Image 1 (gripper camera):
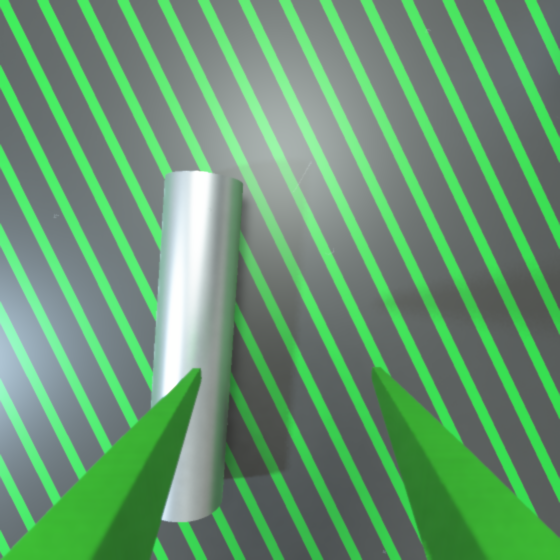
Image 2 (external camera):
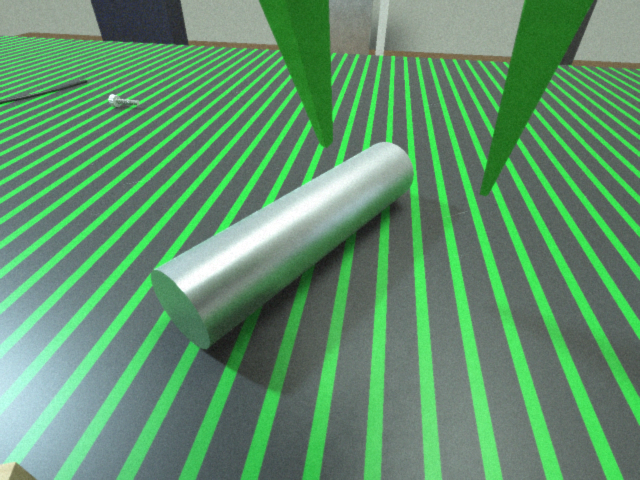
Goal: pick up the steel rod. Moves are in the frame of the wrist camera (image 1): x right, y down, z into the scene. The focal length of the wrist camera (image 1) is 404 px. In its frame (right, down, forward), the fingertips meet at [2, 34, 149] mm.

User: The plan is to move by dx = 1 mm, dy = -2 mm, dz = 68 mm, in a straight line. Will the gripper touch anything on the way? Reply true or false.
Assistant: true
